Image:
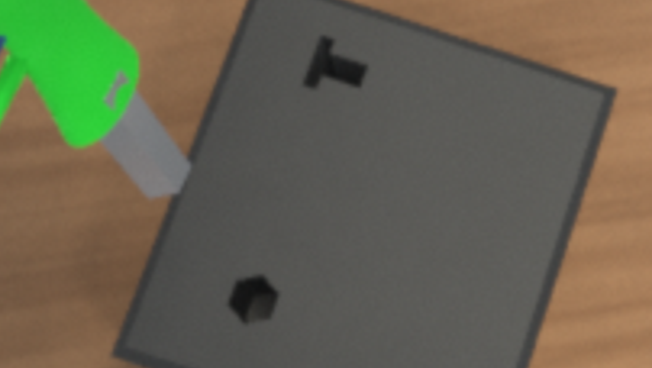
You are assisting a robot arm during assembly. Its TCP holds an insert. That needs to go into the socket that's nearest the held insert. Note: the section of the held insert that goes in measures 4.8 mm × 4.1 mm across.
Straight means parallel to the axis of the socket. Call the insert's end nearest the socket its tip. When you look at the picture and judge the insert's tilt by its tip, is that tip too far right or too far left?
The tip is too far right.
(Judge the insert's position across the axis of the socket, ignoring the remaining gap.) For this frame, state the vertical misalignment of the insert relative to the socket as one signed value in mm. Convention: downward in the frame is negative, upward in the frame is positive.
+5 mm
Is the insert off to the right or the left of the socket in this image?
The left
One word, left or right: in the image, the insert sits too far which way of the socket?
left
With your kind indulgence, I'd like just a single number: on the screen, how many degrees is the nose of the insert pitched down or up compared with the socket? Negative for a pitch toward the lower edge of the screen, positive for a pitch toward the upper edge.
-10°
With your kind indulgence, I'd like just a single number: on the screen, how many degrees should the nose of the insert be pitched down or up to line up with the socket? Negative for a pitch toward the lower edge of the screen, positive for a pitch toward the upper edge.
+10°
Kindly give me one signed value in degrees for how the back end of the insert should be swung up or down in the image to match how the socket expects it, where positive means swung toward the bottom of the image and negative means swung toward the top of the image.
+10°
